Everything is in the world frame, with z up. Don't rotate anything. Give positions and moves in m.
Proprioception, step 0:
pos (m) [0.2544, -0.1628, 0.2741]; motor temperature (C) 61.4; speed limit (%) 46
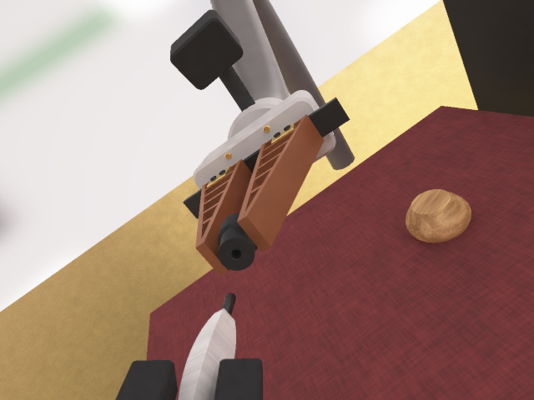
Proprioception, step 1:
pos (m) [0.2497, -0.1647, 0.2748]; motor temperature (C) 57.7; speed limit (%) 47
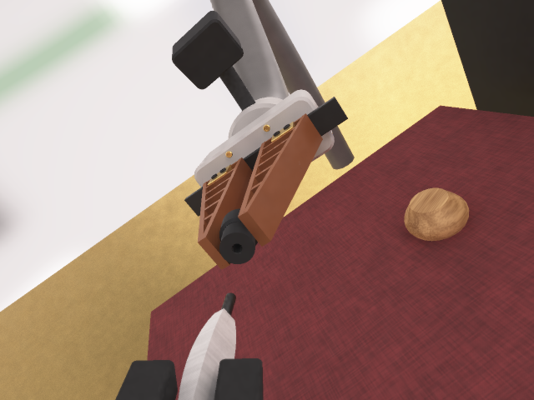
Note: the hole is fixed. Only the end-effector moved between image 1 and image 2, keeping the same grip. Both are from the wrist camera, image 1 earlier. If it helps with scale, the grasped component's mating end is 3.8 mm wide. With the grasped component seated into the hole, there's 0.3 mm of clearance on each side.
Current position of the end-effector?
[0.2497, -0.1647, 0.2748]
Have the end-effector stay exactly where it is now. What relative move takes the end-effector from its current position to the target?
[0.0000, 0.0000, 0.0000]
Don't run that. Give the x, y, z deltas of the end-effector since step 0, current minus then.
[-0.0047, -0.0019, 0.0007]
